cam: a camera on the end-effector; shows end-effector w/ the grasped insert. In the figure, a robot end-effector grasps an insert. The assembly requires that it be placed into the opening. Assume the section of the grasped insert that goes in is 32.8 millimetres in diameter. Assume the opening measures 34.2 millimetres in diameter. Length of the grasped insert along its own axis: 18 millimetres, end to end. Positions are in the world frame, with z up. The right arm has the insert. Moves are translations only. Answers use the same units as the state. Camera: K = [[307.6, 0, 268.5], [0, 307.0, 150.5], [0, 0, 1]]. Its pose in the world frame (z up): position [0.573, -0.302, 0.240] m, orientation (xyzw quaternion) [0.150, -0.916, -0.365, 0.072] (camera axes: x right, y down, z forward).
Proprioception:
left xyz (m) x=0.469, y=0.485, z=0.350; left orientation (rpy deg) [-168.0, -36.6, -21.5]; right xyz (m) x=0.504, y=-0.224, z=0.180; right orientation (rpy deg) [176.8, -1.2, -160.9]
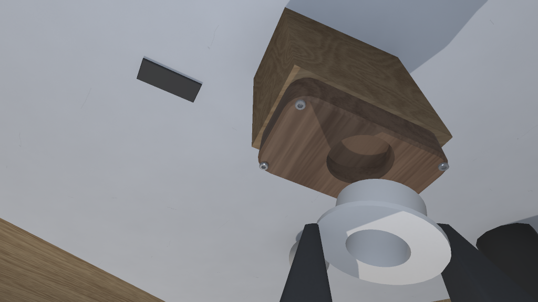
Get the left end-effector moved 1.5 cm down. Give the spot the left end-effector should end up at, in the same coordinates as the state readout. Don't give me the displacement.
x=0.469, y=0.485, z=0.335

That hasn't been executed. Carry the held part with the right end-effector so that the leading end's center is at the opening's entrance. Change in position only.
x=-0.010, y=0.013, z=-0.041

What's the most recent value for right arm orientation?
[176.8, -1.2, -160.9]
